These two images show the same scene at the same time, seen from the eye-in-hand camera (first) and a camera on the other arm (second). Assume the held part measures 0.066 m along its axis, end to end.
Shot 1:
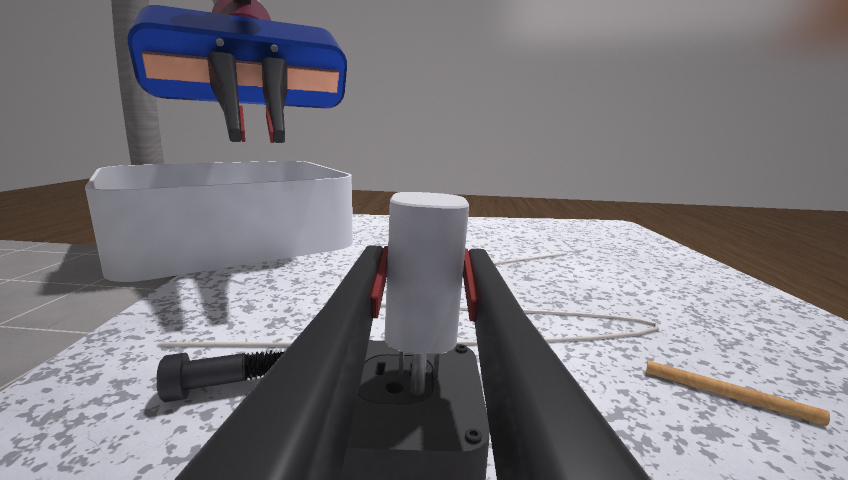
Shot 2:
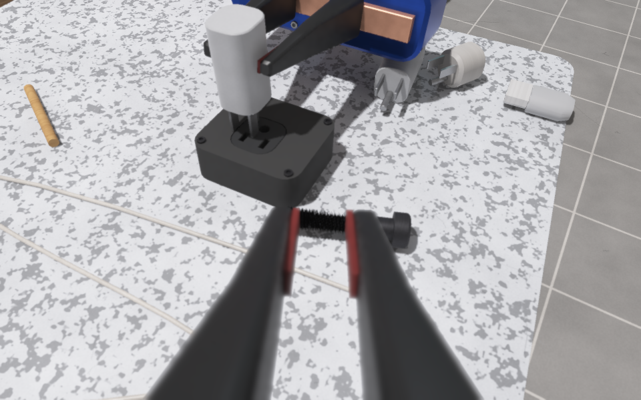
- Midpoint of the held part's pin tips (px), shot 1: [417, 382]
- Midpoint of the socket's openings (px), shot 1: [396, 377]
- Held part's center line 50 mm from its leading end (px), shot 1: [426, 246]
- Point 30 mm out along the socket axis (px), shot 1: [397, 301]
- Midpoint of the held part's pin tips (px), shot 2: [250, 126]
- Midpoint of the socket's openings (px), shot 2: [258, 134]
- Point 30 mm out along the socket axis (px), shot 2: [255, 90]
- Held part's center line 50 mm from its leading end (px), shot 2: [238, 48]
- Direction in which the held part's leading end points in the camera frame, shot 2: [0.00, 0.66, 0.75]
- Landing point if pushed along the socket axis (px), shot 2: [250, 127]
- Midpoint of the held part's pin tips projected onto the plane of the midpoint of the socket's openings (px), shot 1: [417, 383]
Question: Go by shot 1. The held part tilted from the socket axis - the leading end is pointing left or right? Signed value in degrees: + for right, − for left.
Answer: -2
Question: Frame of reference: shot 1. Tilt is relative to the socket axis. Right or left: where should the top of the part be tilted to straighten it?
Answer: left
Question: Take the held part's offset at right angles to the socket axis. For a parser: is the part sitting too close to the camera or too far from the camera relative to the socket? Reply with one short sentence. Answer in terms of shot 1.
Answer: It is too close to the camera.
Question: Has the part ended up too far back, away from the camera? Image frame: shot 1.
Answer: No
